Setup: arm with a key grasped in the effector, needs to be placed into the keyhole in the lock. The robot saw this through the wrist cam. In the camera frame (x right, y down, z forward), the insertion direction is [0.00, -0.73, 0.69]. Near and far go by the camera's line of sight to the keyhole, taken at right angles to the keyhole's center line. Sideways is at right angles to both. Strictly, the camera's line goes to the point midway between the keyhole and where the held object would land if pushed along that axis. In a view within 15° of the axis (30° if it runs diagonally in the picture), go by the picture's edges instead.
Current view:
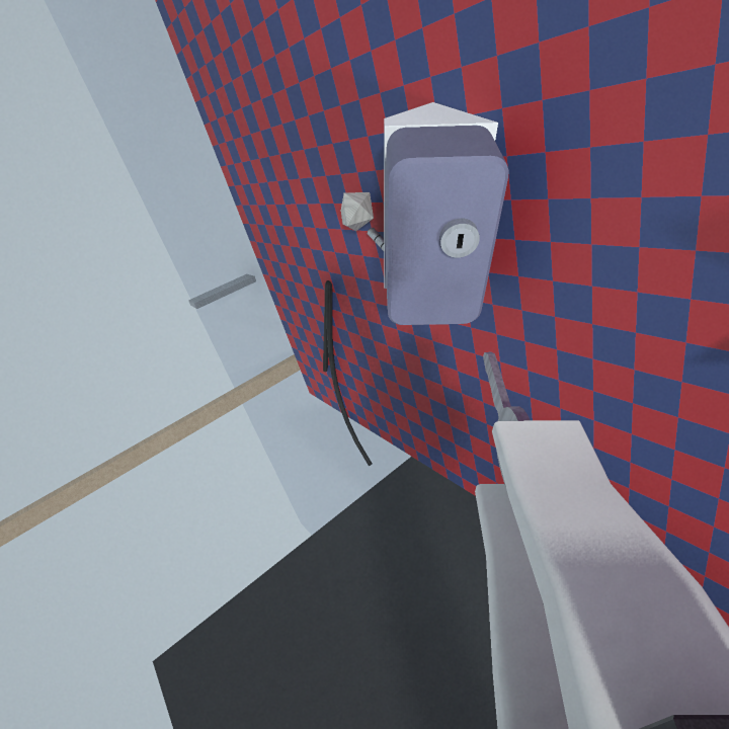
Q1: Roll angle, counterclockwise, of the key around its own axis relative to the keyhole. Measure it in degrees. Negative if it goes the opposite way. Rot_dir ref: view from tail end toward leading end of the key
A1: -1

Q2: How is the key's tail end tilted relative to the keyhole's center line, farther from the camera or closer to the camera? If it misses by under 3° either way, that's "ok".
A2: farther

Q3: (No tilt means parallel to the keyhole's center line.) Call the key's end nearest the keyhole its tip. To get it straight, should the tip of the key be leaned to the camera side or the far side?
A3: Lean it 7° to the far side.
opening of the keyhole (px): (460, 241)
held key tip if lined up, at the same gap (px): (489, 353)
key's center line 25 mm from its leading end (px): (504, 412)
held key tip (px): (487, 354)
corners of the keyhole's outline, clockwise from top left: (458, 233), (464, 233), (462, 248), (456, 248)
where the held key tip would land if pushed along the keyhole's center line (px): (458, 241)
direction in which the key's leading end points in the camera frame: [-0.06, -0.79, 0.61]
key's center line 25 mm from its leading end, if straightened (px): (501, 408)
